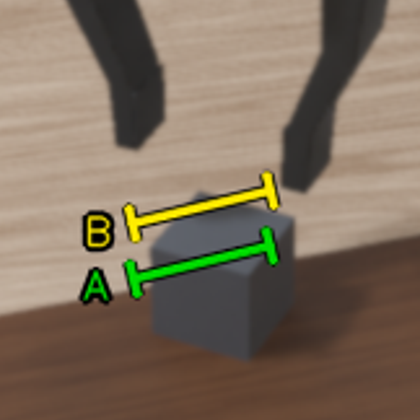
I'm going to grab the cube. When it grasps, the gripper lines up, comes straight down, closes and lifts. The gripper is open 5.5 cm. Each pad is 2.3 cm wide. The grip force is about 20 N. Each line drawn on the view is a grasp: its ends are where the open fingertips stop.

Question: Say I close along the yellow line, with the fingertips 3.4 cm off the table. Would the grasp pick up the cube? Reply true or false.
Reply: false
